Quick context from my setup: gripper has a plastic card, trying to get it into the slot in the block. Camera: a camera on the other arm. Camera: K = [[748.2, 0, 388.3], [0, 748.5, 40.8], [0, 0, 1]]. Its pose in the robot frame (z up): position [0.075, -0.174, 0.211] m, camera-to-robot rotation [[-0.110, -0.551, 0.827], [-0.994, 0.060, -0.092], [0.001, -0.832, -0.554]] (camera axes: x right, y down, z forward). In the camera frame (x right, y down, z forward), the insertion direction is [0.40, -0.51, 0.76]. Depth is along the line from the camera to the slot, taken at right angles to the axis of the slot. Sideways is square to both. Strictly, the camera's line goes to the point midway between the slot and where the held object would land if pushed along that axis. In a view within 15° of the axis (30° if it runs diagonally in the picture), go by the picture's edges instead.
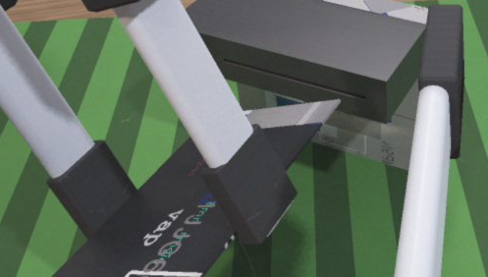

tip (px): (272, 108)
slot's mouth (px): (291, 78)
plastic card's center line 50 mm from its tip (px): (176, 216)
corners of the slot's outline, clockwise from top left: (225, 59), (362, 96), (362, 99), (226, 62)
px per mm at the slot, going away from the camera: 2.0
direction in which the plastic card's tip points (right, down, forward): [0.40, -0.51, 0.76]
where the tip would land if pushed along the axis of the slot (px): (296, 82)
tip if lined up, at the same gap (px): (268, 105)
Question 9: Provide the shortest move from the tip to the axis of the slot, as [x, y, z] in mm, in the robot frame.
[0.8, 1.4, 0.9]
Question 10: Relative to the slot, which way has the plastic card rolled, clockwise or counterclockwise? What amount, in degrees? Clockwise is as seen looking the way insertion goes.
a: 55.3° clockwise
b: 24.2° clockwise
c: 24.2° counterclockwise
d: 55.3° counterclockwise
c
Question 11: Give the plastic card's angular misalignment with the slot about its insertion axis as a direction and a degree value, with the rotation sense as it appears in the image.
anticlockwise 24.2 deg
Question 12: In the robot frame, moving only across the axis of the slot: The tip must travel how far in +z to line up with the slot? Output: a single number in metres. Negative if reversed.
+0.0009
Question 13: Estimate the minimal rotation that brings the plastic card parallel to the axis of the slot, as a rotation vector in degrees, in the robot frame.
[0, 0, 0]
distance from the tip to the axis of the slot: 0.0018 m
